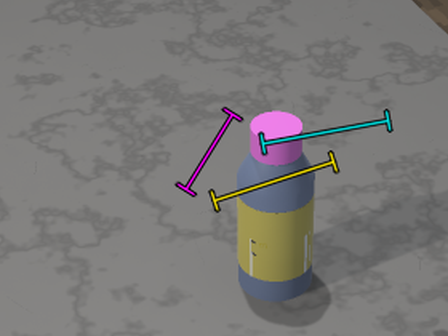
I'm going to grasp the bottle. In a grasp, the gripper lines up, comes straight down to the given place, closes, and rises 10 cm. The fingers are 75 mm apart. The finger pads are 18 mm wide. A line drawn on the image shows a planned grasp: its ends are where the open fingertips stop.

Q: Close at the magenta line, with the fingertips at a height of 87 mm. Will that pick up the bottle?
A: No.
